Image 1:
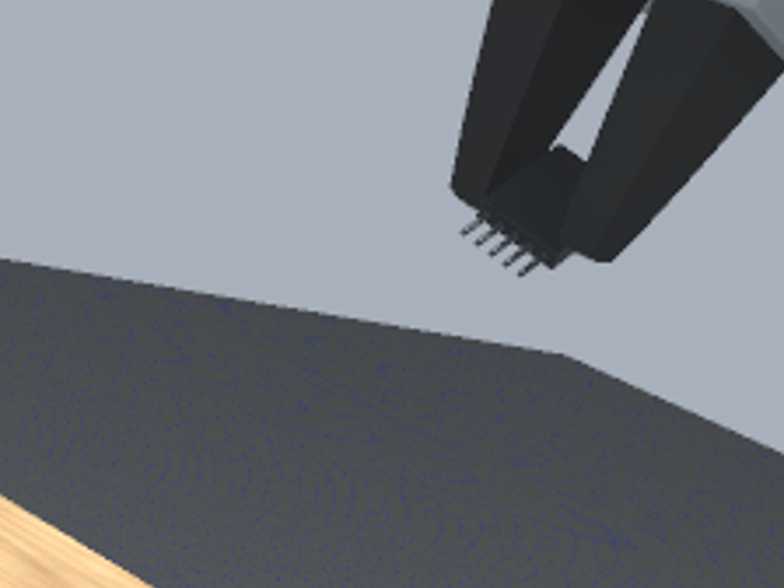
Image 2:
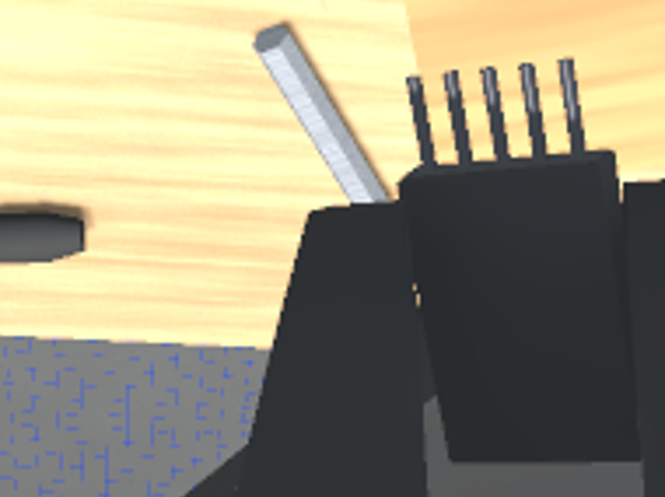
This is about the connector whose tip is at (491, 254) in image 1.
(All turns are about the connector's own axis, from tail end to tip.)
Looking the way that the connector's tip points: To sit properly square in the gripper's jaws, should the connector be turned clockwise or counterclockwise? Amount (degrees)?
19.7° clockwise

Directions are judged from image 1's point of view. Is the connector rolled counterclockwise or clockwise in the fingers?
Clockwise

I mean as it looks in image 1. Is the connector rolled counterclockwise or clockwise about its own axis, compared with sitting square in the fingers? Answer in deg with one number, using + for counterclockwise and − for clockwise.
-19.7
